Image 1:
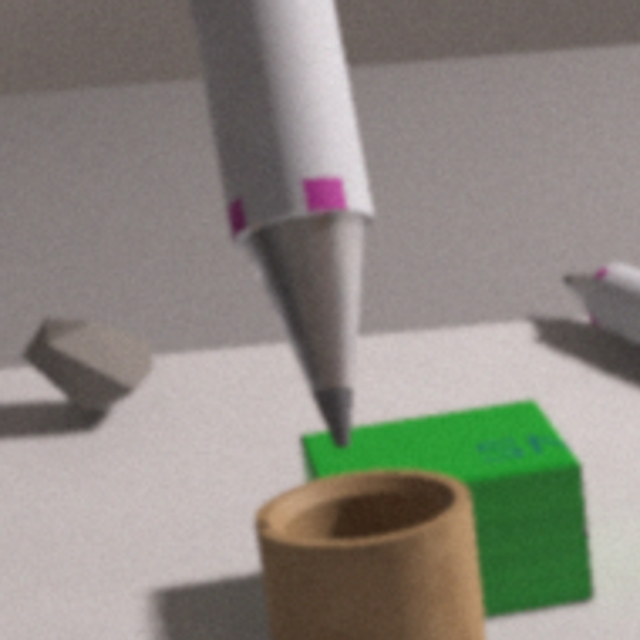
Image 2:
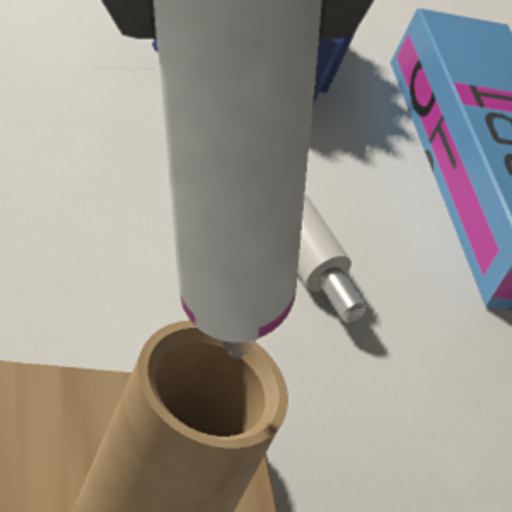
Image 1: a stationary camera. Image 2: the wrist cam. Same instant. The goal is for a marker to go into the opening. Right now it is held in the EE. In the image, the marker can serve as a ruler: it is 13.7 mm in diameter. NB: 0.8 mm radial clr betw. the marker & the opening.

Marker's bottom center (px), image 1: [343, 446]
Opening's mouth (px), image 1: [361, 506]
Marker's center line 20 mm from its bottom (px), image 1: [305, 244]
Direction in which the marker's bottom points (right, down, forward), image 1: [0.19, 0.97, -0.13]
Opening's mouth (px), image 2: [214, 381]
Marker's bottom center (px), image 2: [237, 354]
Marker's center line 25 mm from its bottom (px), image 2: [237, 272]
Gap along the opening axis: 6.4 mm
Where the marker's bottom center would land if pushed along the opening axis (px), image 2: [221, 385]
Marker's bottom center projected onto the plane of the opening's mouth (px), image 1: [351, 509]
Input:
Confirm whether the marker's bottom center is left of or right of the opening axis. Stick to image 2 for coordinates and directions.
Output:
Right
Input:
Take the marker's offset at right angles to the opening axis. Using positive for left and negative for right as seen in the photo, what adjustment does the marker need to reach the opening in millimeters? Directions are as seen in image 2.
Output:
+1.2 mm
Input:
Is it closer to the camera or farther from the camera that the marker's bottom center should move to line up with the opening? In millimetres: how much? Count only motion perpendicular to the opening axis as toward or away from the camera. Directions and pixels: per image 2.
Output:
0.1 mm farther
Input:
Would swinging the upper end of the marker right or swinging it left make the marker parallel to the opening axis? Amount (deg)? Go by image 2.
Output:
10 degrees right
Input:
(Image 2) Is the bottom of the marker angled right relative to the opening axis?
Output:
Yes
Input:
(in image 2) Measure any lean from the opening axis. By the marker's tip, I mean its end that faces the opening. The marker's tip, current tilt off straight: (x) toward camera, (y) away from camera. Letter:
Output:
y
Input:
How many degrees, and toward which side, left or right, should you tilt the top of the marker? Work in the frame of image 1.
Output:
3 degrees, right
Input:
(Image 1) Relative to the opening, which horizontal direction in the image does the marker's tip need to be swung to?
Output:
Left
